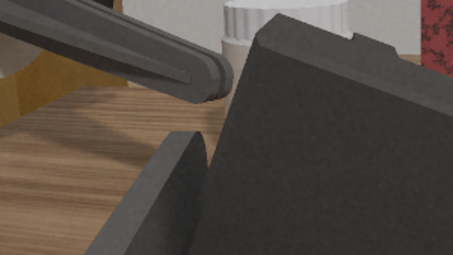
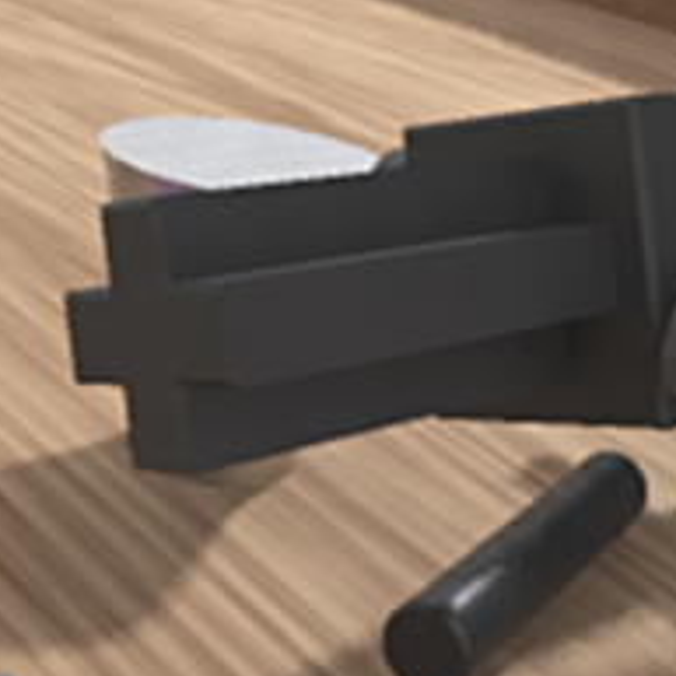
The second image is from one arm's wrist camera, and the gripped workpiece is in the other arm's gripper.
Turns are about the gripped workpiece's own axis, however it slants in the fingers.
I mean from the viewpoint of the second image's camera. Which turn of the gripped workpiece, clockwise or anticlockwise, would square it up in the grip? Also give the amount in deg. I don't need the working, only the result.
21° clockwise

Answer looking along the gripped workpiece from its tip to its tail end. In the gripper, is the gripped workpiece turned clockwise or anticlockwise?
anticlockwise

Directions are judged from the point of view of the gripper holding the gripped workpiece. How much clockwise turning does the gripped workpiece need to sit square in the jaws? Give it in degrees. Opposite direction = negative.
-21

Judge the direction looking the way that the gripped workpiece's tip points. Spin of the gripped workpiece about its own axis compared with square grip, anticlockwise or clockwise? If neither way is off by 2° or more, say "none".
clockwise
